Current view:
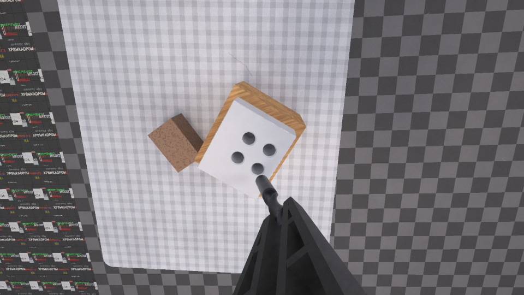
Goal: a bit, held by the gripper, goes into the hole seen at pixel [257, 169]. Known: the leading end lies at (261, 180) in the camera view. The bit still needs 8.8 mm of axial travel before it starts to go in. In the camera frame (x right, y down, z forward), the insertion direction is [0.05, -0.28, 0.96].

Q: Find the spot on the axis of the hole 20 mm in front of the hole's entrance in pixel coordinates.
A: (255, 181)
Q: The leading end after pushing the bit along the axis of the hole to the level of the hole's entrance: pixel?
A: (262, 175)
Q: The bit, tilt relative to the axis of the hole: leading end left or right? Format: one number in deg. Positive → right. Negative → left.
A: -9
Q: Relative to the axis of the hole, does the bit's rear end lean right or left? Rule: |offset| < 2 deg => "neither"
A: Right
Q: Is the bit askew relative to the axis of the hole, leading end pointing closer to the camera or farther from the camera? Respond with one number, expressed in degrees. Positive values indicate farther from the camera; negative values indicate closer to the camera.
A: 12
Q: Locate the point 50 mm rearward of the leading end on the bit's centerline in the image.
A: (275, 204)
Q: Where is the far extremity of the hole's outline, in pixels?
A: (256, 175)
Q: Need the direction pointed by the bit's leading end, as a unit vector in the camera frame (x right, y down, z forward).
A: [-0.14, -0.11, 0.99]
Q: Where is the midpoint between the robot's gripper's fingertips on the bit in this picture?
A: (282, 213)
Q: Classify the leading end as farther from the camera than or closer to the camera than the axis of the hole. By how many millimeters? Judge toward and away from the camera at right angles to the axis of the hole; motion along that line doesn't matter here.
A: Farther, 4.1 mm
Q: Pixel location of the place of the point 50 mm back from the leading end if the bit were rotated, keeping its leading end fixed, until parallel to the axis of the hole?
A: (256, 222)
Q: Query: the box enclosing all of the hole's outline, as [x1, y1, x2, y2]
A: [251, 163, 263, 175]
